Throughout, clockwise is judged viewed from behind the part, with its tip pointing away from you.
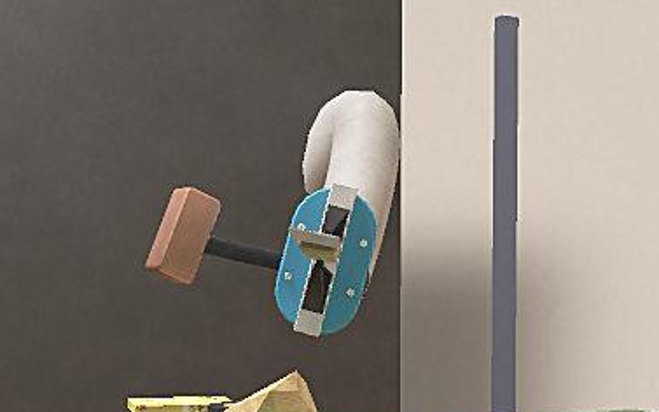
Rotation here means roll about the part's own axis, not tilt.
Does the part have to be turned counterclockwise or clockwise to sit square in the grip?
counterclockwise
